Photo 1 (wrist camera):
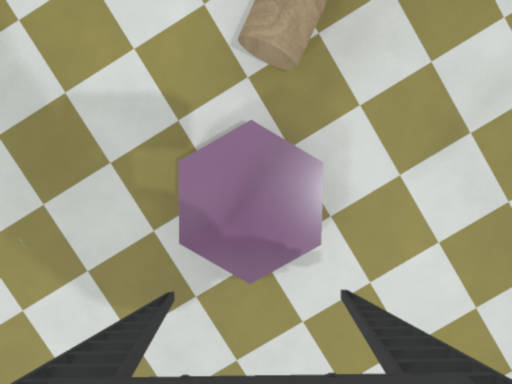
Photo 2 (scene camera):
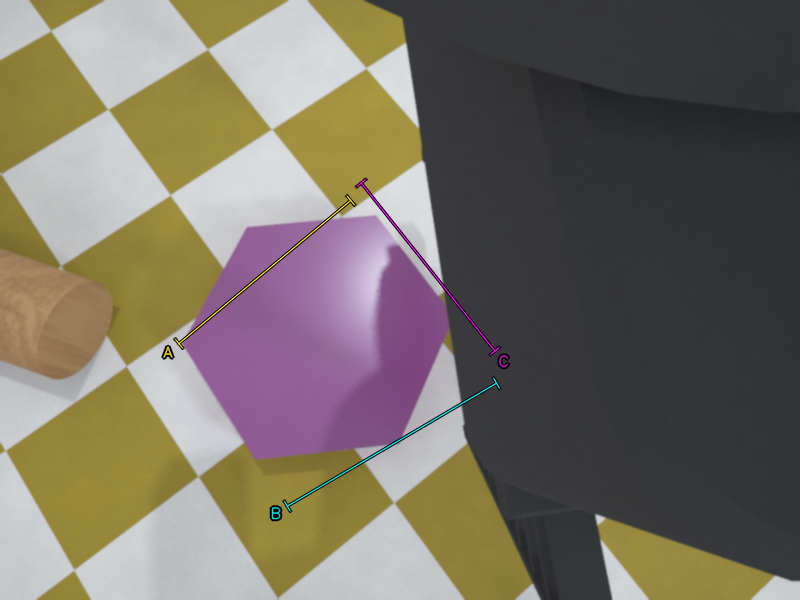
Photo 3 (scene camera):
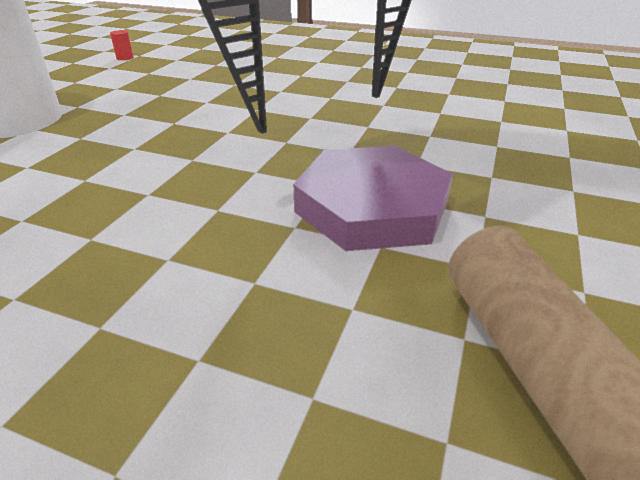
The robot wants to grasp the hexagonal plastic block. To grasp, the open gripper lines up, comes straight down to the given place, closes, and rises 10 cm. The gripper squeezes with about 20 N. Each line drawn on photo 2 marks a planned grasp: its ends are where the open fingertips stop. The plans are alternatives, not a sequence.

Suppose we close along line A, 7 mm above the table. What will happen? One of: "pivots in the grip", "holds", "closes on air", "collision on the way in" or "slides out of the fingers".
slides out of the fingers

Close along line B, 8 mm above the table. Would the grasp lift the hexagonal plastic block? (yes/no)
no
